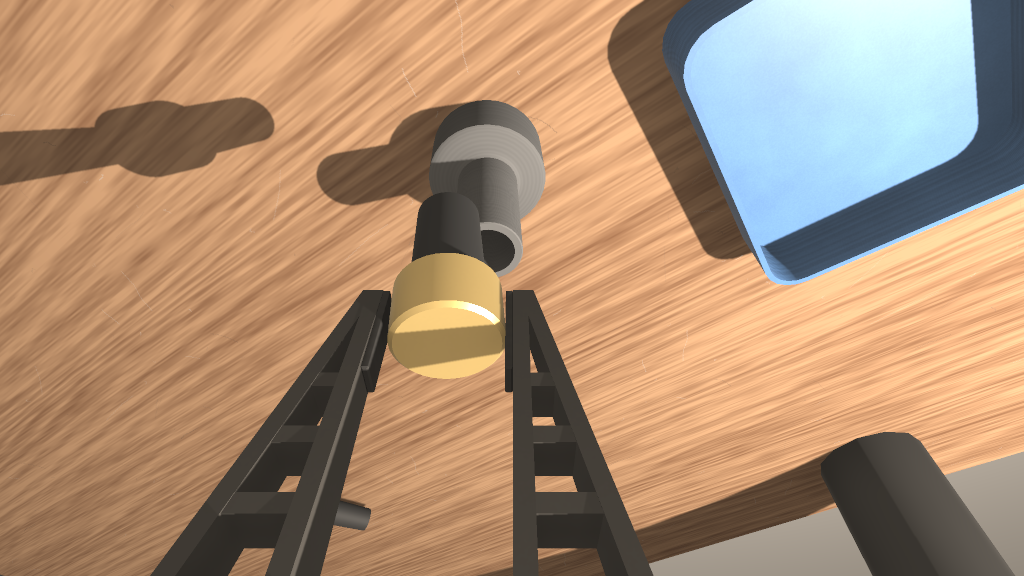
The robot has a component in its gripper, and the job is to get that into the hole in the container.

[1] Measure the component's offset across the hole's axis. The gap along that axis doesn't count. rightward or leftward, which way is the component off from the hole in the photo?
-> leftward
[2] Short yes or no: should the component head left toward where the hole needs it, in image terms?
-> No
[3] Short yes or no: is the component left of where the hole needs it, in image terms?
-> Yes
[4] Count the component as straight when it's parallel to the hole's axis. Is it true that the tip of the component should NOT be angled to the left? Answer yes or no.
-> yes
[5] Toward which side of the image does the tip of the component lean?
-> Left
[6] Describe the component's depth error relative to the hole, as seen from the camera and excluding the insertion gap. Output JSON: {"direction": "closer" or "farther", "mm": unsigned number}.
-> {"direction": "closer", "mm": 28}
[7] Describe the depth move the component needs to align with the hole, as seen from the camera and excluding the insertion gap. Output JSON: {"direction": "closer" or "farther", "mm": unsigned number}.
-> {"direction": "farther", "mm": 28}
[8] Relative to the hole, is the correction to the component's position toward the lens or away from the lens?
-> Away from the lens
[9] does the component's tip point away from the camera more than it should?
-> no
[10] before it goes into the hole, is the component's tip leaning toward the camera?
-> yes
